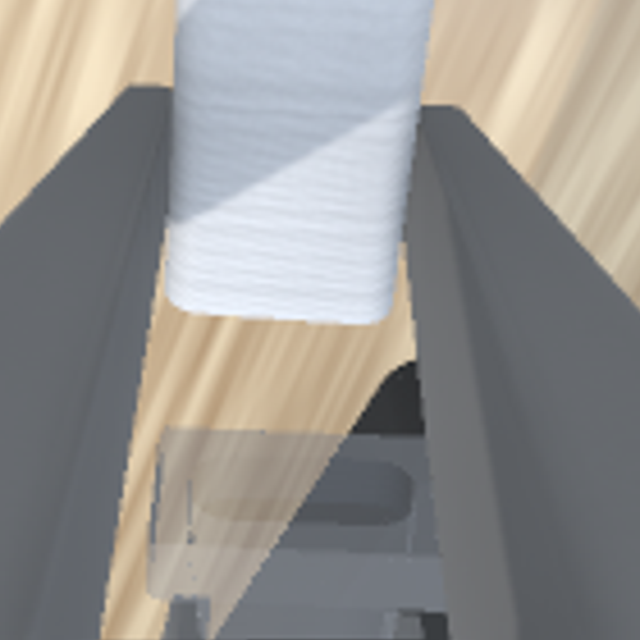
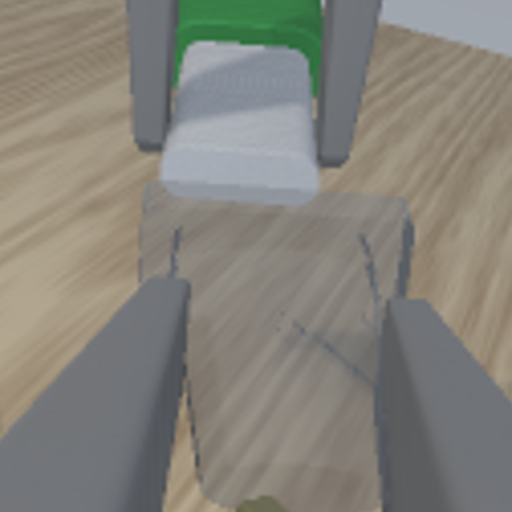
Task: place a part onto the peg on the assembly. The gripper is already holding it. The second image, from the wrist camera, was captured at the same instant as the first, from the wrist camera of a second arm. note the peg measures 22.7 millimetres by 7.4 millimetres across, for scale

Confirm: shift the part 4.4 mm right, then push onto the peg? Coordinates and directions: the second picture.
Not yet. That move goes the wrong way. Tilt the part's back end 2° left, pivoting on its leading end. Move the part 4.4 mm left. Then guide it straight on.

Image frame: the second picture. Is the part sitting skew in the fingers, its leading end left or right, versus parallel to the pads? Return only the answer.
left

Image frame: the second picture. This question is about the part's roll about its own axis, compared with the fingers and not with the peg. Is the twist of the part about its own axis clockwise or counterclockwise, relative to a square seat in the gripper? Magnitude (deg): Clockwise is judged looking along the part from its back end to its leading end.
0°
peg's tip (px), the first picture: (278, 293)
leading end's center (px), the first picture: (303, 488)
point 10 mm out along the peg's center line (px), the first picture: (272, 367)
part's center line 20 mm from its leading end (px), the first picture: (296, 610)
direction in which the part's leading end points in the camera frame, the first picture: [0.03, -0.85, -0.53]
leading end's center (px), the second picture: (271, 250)
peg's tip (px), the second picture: (239, 177)
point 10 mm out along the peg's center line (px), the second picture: (238, 202)
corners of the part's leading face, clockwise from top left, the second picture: (145, 178), (407, 195), (391, 319), (138, 304)
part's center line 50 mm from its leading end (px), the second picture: (292, 468)
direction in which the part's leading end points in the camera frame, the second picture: [-0.04, -0.37, 0.93]
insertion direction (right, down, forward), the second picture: [-0.01, -0.36, 0.93]
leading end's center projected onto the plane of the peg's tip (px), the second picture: (271, 176)
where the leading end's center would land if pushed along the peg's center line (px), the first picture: (323, 300)

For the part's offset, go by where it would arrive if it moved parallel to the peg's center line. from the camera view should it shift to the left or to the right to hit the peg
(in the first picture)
to the left

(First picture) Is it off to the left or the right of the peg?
right
